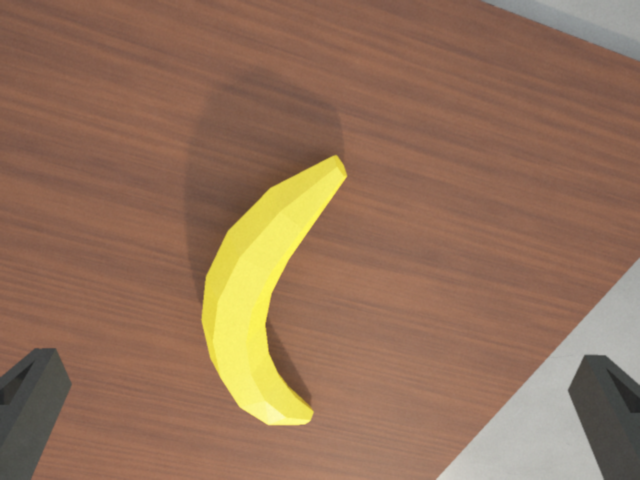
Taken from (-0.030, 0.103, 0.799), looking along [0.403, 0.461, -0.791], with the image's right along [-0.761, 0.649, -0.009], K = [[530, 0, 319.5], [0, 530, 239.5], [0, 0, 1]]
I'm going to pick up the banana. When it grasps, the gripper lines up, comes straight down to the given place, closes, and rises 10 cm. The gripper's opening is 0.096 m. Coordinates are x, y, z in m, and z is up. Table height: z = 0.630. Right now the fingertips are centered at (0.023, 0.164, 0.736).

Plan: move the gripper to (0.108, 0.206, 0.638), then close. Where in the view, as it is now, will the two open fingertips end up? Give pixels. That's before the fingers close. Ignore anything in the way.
(127, 314) and (347, 317)

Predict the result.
It's held firmly, and lifts cleanly.

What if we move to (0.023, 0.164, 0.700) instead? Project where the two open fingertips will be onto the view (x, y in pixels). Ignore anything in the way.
(122, 247) and (519, 251)

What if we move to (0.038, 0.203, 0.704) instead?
(199, 367) and (540, 371)

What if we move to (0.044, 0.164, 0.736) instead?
(5, 409) and (476, 415)
